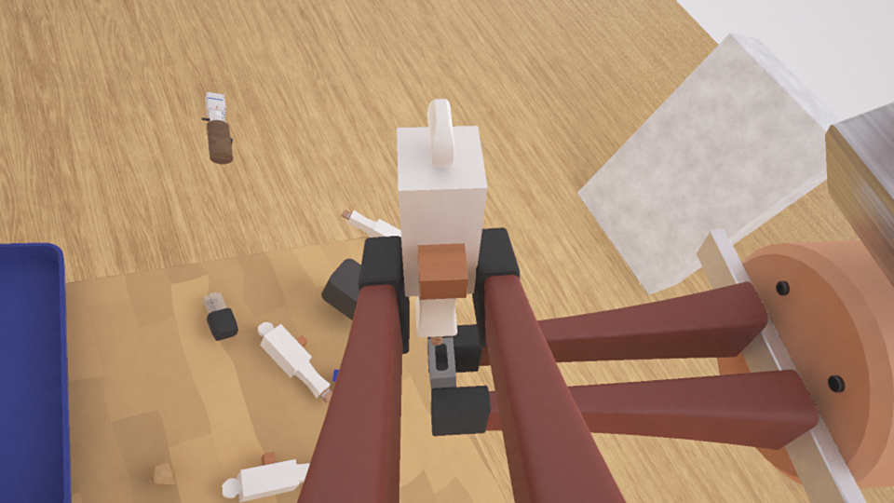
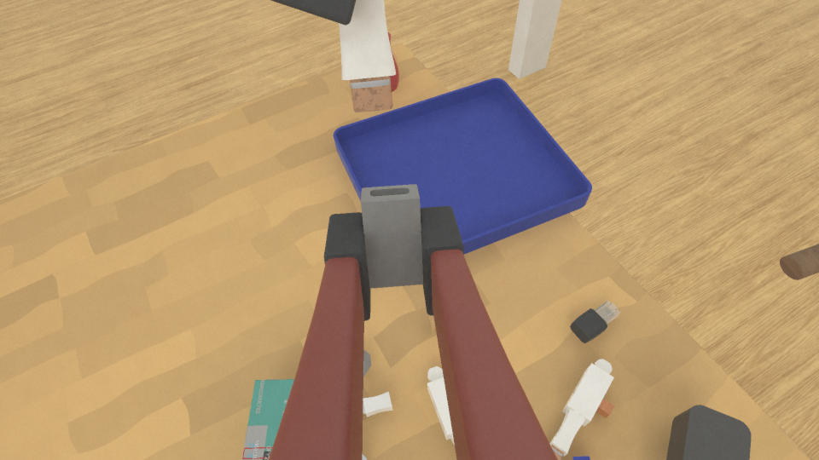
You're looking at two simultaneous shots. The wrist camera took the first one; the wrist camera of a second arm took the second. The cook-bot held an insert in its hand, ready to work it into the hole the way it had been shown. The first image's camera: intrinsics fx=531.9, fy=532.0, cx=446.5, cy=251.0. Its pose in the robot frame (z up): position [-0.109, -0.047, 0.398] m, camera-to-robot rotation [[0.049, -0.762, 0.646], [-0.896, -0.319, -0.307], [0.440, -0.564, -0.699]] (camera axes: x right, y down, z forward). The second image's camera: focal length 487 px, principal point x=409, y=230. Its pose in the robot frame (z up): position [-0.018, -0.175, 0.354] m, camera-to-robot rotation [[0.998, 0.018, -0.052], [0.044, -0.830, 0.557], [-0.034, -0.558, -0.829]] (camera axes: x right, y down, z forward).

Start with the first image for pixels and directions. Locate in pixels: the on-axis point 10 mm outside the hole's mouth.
x=439, y=340
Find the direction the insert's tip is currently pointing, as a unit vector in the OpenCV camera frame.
[-0.03, 0.59, 0.81]
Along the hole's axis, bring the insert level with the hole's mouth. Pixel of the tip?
x=438, y=363
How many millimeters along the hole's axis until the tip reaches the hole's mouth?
19.1 mm
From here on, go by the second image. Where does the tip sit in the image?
x=373, y=109
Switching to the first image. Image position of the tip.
x=435, y=331
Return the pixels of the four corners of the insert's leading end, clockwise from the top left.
x=429, y=319, x=440, y=318, x=441, y=344, x=431, y=345
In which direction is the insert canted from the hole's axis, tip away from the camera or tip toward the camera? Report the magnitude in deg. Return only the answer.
away, 2°
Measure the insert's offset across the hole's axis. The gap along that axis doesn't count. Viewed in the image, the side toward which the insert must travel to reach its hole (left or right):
Right
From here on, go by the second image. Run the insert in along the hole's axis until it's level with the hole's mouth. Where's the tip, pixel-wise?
x=380, y=191
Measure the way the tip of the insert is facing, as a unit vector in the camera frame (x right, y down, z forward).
[0.08, 0.85, 0.52]
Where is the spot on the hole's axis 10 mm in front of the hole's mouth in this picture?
x=386, y=150
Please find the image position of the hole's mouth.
x=389, y=191
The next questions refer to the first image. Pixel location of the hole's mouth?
x=441, y=356
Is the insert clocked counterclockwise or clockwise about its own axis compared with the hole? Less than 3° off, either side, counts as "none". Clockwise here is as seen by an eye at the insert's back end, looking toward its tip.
none
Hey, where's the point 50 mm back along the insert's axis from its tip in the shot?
x=438, y=212
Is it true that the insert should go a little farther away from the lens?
Yes
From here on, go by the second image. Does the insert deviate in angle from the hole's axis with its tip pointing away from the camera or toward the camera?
away
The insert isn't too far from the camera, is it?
Yes, it is.
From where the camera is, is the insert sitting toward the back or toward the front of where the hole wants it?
back
